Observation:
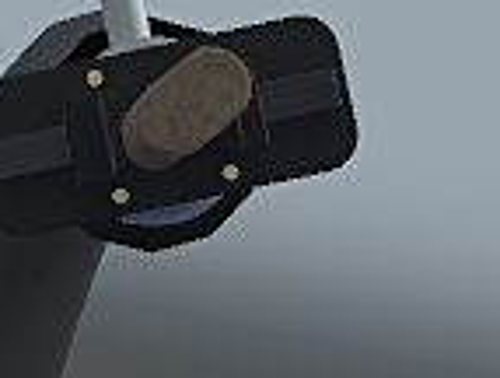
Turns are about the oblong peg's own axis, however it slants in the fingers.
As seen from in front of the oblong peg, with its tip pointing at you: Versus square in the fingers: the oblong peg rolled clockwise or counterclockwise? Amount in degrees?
26° counterclockwise
